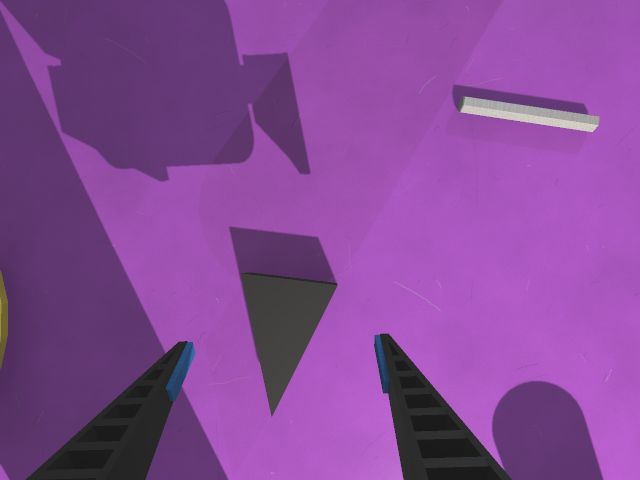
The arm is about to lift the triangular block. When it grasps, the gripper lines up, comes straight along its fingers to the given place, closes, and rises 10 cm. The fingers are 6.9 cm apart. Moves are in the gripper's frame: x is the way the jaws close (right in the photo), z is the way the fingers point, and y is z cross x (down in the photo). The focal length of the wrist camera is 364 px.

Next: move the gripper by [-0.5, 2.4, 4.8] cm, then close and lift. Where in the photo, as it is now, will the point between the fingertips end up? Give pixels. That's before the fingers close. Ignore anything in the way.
[287, 315]

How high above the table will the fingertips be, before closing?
1.3 cm

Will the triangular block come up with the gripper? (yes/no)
yes

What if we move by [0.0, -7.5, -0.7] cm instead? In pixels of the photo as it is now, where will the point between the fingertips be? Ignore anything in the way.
[255, 152]

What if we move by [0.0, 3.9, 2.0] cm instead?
[295, 376]

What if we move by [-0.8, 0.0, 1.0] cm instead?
[267, 326]

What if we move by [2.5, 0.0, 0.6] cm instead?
[348, 330]

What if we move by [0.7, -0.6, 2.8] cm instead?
[304, 288]

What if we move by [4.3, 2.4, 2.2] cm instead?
[384, 347]
